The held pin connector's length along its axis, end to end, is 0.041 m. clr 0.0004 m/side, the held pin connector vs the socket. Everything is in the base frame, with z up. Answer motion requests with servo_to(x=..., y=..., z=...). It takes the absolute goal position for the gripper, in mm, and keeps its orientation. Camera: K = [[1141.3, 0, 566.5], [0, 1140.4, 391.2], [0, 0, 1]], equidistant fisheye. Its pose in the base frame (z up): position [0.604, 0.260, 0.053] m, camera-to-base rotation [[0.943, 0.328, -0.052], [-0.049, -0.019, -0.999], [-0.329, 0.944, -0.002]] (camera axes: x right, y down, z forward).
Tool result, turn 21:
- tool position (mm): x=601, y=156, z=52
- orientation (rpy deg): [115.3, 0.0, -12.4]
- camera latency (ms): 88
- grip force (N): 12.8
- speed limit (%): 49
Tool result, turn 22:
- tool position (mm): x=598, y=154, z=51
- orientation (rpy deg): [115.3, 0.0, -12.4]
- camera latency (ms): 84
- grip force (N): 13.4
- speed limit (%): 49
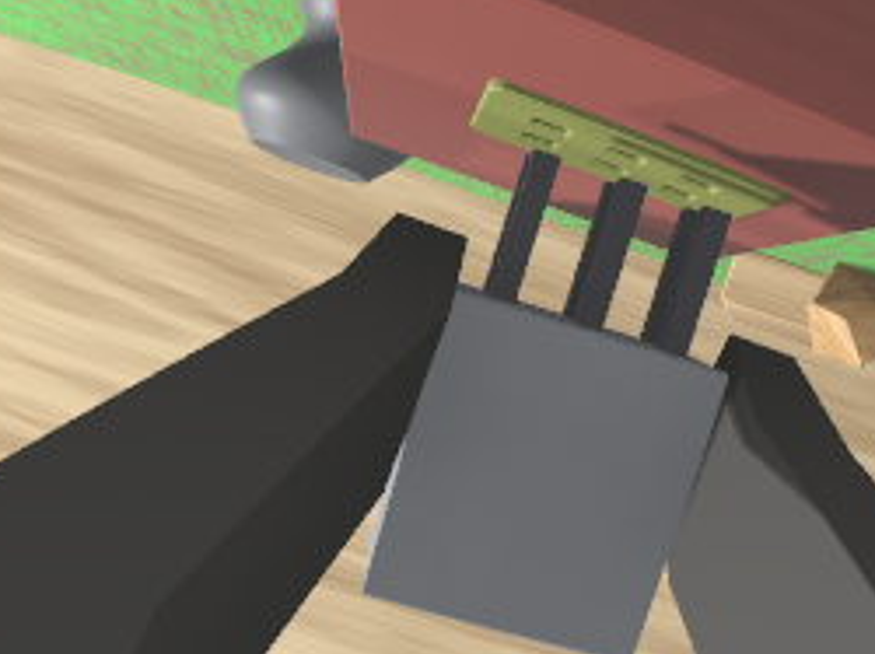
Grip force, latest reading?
13.4 N

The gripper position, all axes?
x=598, y=154, z=51

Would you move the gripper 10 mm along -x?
servo_to(x=588, y=154, z=51)
